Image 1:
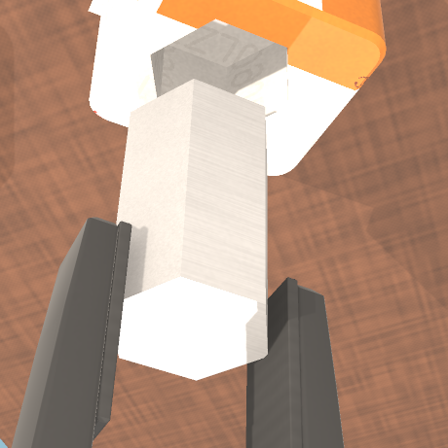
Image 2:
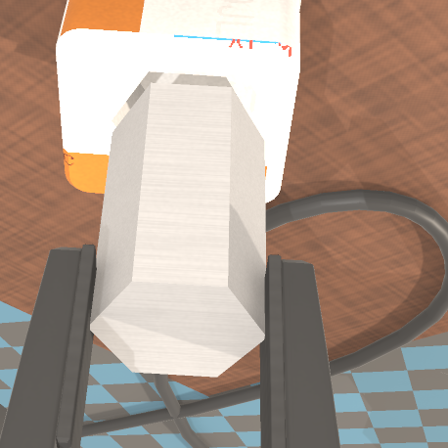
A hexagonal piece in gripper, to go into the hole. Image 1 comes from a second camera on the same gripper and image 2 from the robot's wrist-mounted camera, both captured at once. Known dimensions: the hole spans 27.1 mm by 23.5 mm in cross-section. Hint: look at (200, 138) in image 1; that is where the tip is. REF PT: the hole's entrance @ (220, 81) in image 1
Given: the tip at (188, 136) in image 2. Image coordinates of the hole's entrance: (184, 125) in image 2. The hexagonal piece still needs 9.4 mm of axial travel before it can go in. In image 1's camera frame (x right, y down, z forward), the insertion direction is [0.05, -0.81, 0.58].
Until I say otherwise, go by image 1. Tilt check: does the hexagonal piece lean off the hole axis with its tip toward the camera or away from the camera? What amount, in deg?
2° away

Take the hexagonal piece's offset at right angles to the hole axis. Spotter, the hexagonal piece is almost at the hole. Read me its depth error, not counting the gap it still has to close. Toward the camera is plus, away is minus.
-5 mm

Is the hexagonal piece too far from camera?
Yes

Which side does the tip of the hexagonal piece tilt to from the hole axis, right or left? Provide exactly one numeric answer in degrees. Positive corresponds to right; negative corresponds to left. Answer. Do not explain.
1
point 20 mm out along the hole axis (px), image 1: (218, 164)
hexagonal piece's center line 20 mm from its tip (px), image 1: (195, 223)
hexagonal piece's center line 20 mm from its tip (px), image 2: (183, 222)
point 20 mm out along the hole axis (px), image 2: (176, 202)
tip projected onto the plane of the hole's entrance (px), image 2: (191, 101)
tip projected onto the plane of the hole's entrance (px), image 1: (201, 100)
